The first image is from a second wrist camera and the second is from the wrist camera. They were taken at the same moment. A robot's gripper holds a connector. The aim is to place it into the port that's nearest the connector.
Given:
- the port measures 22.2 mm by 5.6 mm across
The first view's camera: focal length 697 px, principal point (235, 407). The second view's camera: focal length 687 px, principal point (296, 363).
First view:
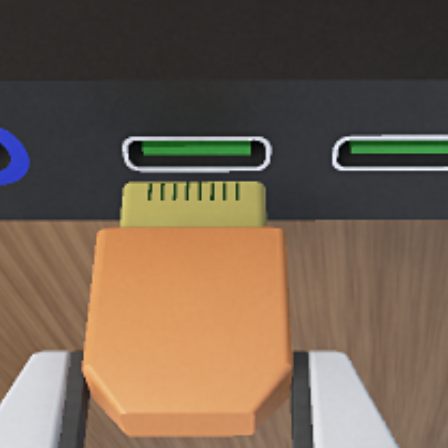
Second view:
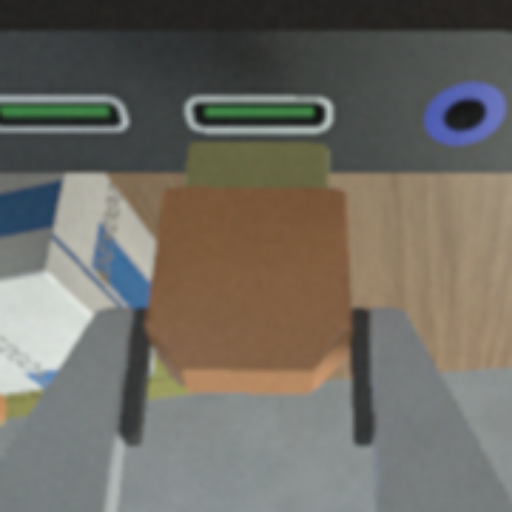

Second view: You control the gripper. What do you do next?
It's lined up and straight, so slide it straight in.
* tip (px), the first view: (194, 193)
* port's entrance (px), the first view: (196, 154)
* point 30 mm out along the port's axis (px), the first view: (192, 305)
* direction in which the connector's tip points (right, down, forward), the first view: [-0.01, -0.89, 0.46]
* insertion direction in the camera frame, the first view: [0.00, -0.89, 0.46]
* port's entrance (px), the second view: (259, 114)
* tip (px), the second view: (258, 154)
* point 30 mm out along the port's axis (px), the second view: (253, 264)
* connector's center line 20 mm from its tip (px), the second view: (254, 256)
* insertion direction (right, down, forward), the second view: [0.00, -0.89, 0.46]
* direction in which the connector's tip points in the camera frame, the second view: [0.01, -0.89, 0.47]
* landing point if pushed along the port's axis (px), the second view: (259, 114)
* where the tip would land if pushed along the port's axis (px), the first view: (196, 153)

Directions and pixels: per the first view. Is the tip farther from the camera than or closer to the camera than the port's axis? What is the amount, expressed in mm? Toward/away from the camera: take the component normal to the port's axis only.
0.0 mm
